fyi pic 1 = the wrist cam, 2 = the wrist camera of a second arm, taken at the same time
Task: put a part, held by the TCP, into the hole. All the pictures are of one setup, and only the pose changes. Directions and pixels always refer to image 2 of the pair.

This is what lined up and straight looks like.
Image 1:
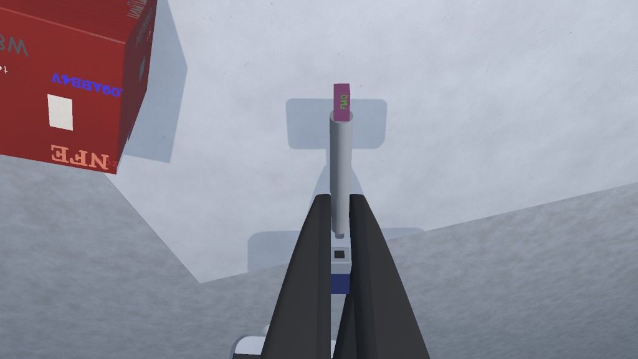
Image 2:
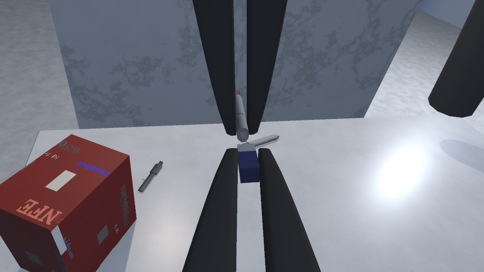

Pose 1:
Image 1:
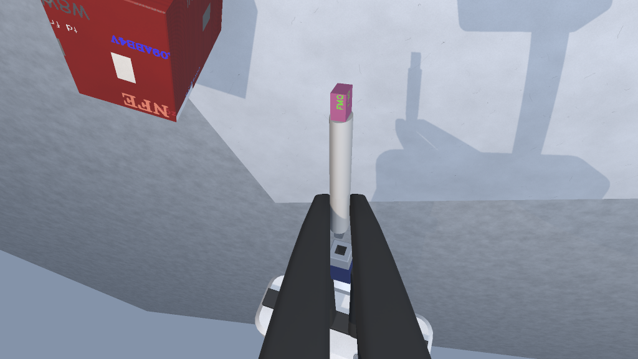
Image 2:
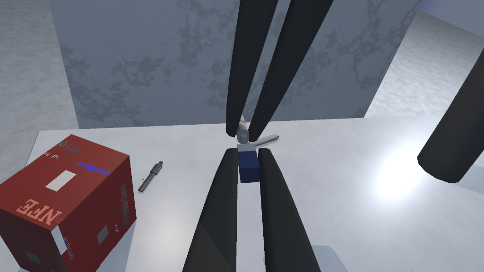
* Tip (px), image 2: [244, 140]

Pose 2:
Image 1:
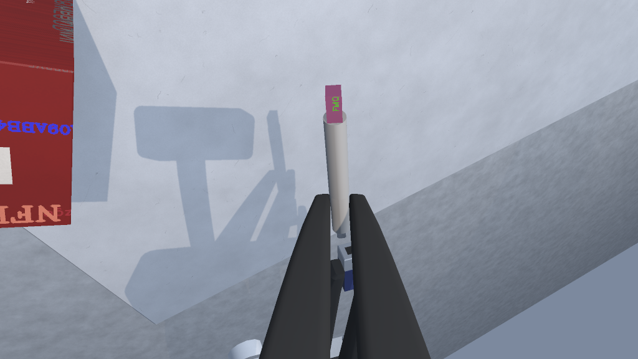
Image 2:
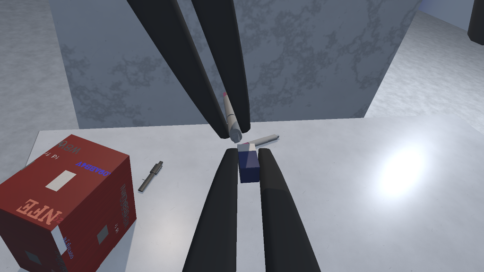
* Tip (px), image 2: [236, 141]

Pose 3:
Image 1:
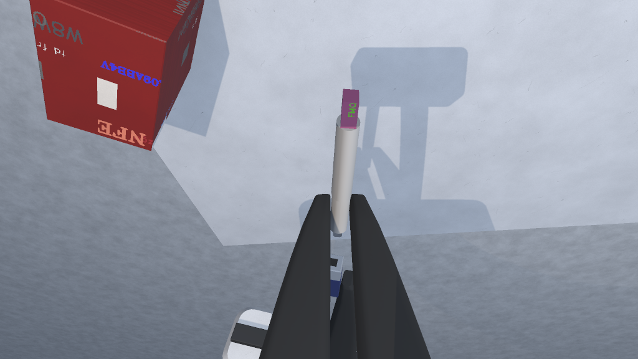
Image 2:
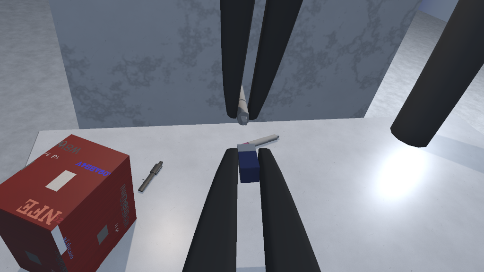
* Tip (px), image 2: [244, 123]

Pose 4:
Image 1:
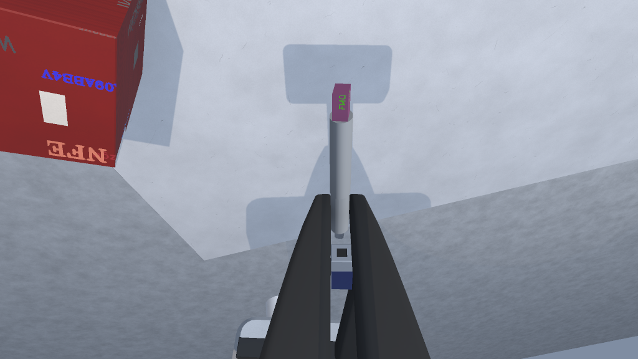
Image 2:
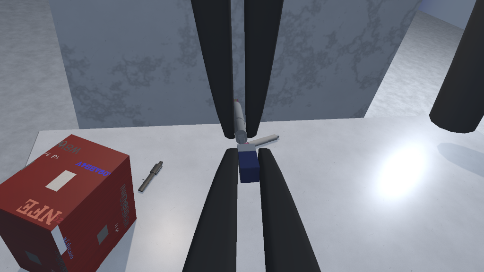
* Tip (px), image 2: [242, 142]
